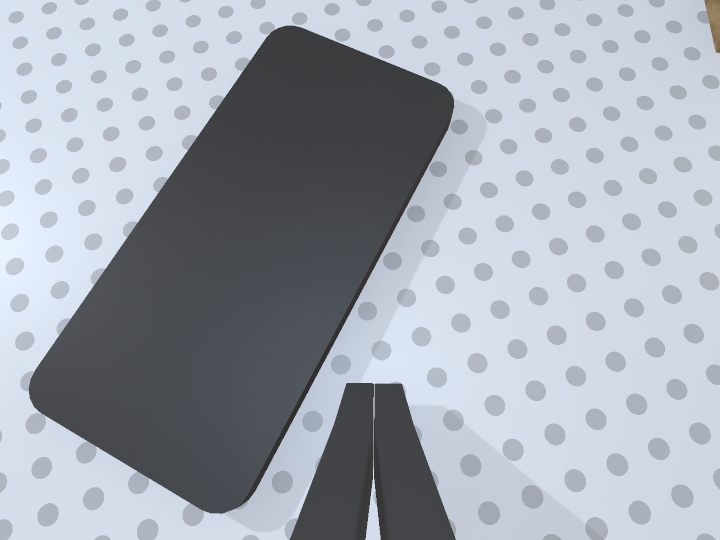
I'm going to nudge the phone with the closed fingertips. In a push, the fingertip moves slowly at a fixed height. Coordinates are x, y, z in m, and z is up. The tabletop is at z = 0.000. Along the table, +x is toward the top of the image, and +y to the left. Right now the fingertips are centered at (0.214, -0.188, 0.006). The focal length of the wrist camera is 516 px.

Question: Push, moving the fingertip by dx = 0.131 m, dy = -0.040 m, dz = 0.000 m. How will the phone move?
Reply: It slides along with almost no turn.

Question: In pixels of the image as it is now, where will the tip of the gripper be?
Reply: (474, 60)

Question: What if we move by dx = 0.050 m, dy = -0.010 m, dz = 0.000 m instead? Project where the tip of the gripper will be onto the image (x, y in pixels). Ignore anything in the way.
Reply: (401, 257)

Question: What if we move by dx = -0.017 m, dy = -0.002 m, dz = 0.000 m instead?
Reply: (381, 465)
